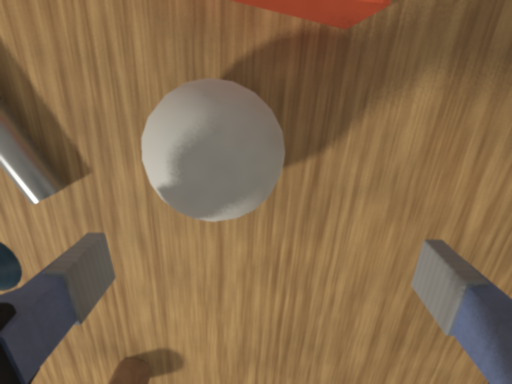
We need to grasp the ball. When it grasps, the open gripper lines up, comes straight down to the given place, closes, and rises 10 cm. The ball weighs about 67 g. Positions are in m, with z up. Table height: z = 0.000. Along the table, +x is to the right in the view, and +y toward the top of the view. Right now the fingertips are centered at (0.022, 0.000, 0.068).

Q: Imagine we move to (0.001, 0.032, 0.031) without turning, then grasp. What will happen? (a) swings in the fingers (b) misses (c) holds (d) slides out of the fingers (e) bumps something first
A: c

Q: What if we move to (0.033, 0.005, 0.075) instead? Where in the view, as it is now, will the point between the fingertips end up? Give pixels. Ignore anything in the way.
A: (297, 258)

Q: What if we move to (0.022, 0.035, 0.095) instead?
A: (264, 197)

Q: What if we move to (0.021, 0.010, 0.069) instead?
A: (259, 235)

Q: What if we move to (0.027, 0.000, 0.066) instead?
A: (277, 255)

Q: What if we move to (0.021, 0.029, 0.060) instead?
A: (262, 171)

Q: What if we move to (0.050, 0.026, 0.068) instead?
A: (354, 188)

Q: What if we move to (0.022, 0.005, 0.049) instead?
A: (262, 219)
